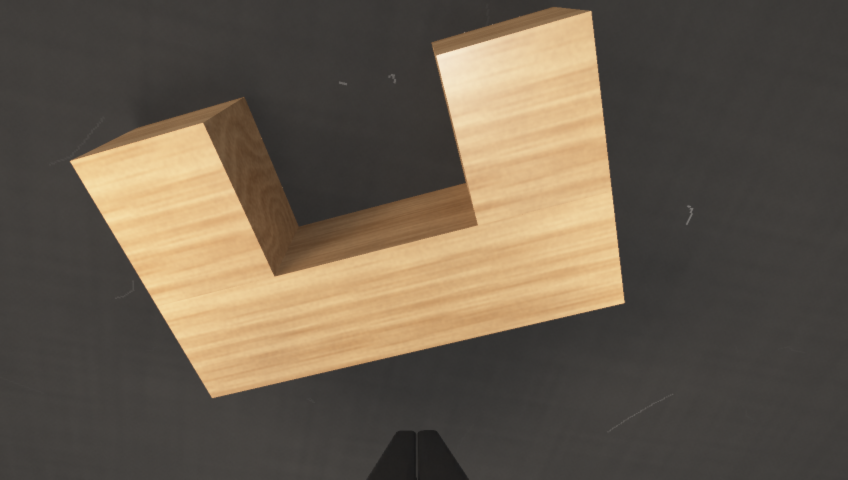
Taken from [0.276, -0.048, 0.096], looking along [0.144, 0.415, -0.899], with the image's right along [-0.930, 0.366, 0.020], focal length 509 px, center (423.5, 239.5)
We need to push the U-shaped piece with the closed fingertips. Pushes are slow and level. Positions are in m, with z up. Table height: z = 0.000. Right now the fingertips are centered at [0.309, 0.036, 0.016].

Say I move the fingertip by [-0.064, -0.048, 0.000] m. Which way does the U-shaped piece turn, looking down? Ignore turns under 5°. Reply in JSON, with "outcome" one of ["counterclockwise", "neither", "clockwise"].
{"outcome": "counterclockwise"}

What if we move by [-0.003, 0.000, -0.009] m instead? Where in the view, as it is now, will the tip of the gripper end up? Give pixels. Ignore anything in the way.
[428, 421]

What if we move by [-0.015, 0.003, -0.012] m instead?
[480, 405]
